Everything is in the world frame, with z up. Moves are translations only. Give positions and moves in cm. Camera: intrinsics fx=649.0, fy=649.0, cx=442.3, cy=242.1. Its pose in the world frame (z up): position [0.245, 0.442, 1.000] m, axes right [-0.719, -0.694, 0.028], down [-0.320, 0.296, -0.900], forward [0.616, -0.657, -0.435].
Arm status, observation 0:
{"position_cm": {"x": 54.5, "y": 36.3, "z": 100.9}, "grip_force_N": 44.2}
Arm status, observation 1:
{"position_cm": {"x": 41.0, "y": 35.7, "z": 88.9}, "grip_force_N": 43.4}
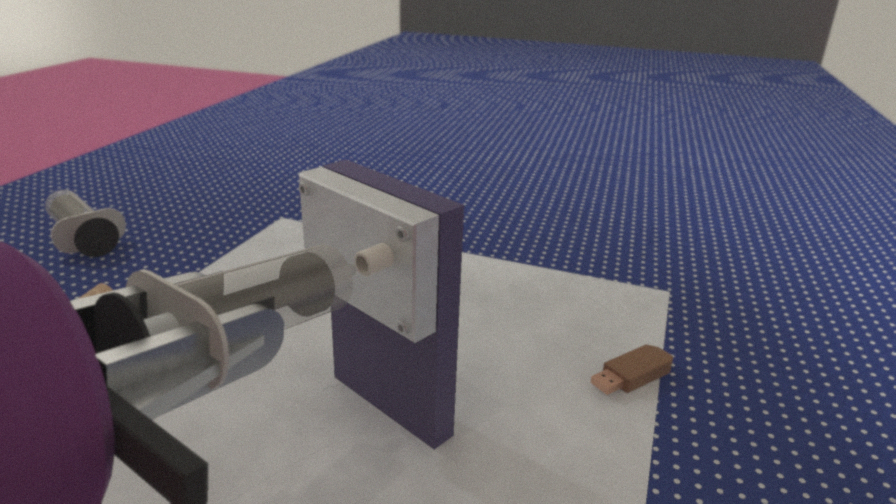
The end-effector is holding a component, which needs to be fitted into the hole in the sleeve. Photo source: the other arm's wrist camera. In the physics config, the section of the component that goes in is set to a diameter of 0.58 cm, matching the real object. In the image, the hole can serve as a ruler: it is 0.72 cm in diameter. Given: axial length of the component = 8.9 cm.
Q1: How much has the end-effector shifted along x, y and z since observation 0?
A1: {"x": -13.5, "y": -0.6, "z": -12.0}

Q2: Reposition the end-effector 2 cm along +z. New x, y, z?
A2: {"x": 41.0, "y": 35.7, "z": 90.9}

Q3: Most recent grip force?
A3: 43.4 N
